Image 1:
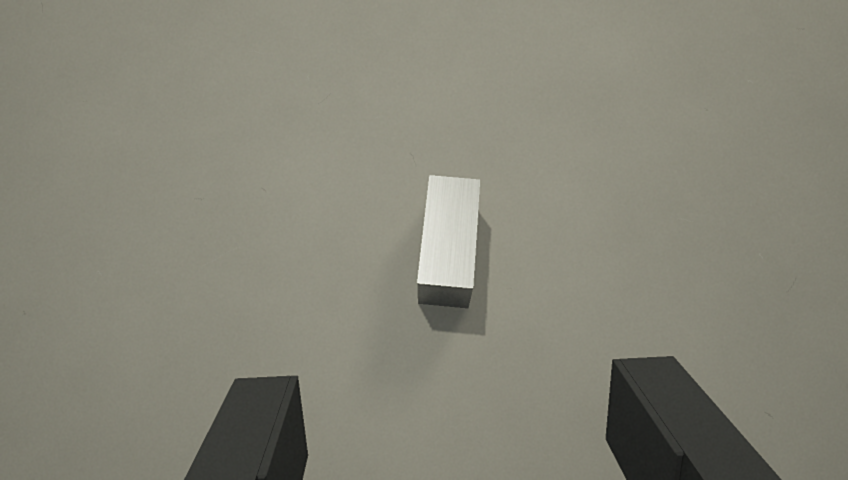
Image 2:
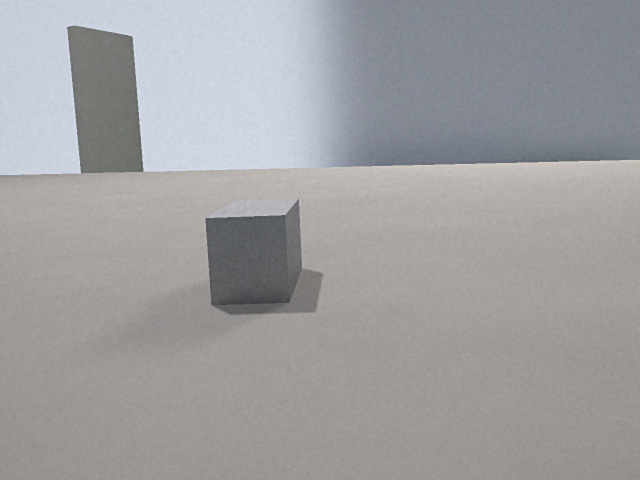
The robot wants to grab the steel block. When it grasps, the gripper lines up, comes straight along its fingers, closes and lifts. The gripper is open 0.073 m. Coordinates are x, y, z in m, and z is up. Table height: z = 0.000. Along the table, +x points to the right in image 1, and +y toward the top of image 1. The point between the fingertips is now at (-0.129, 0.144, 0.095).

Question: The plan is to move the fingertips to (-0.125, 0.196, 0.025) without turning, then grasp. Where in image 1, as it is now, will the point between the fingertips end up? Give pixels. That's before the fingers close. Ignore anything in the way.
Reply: (454, 299)

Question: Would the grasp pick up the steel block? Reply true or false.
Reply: false

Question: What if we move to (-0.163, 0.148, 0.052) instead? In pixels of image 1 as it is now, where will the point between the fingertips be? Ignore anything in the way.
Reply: (340, 417)

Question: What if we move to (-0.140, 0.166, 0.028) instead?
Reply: (415, 374)
